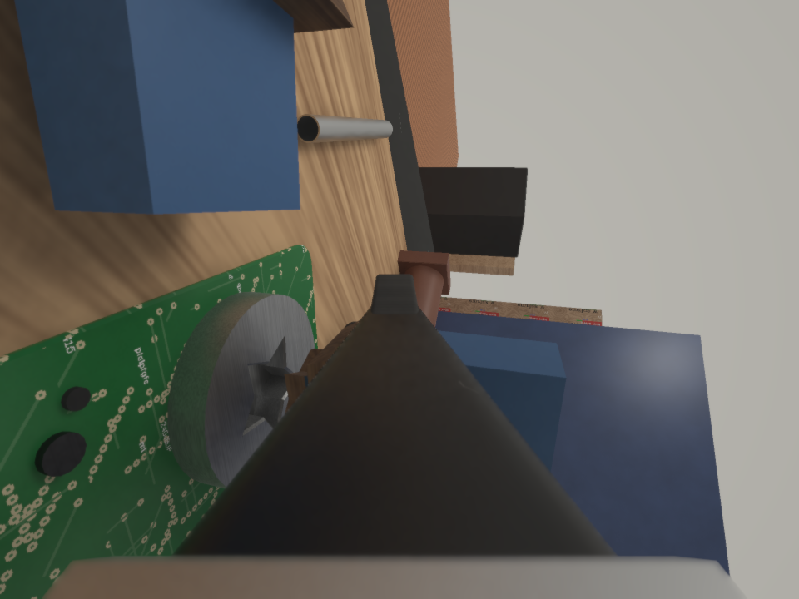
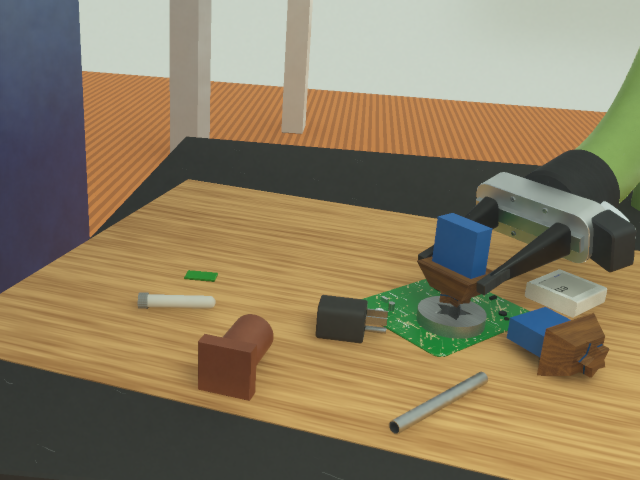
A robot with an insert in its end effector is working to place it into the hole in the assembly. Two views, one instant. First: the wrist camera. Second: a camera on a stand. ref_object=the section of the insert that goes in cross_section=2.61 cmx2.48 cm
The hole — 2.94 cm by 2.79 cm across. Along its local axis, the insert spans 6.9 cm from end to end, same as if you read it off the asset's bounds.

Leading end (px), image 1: [300, 393]
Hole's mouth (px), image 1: [272, 388]
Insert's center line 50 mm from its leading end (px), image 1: [471, 420]
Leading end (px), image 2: [453, 300]
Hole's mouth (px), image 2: [452, 310]
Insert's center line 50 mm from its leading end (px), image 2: [461, 245]
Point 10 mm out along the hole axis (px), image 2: [453, 300]
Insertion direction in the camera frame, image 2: [-0.07, 0.93, 0.37]
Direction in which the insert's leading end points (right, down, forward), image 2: [-0.07, 0.93, 0.37]
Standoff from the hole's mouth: 9.4 mm
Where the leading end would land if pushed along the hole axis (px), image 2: [452, 310]
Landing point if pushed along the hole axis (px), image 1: [272, 388]
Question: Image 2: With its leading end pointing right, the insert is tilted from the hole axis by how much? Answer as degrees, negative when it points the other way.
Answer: 0
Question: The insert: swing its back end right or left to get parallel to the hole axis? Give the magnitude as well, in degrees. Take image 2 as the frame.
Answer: 0 degrees
